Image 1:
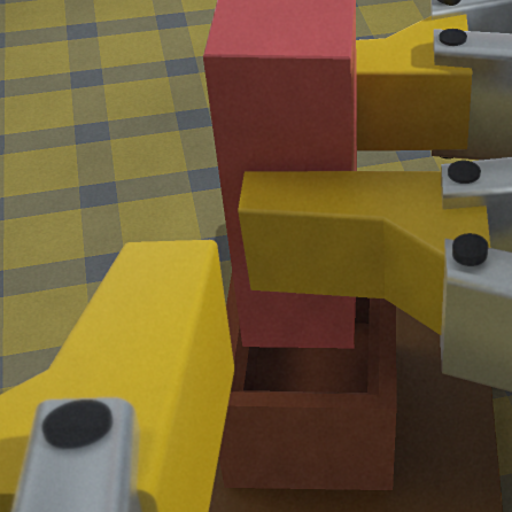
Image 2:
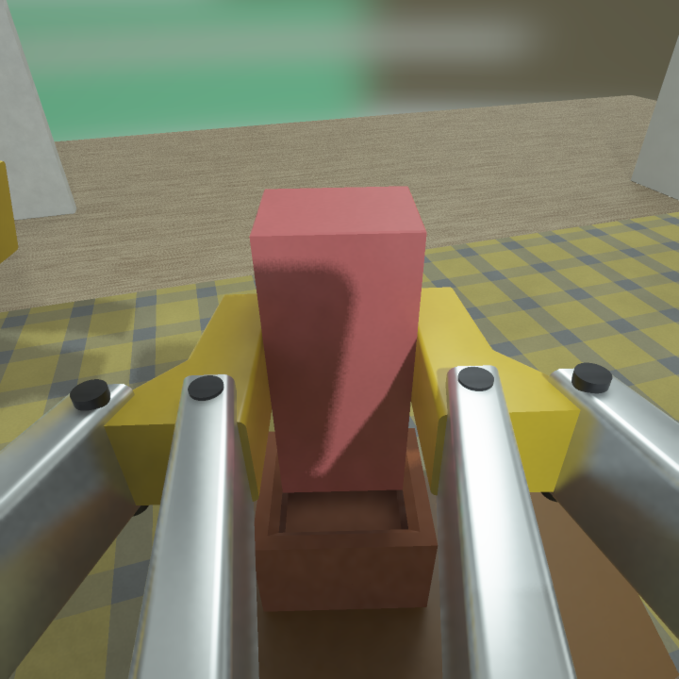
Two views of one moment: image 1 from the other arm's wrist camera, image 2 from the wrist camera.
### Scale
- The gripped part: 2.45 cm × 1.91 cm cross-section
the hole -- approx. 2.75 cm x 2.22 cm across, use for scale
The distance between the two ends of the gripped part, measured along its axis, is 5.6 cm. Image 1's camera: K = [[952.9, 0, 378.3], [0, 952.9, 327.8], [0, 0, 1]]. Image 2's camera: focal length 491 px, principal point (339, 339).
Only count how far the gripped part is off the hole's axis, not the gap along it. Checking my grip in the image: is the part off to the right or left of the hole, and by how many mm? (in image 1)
Left, 0.9 mm
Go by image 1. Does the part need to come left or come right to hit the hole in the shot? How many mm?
Right, 0.9 mm
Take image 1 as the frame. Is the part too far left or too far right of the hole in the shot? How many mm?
Left, 0.9 mm
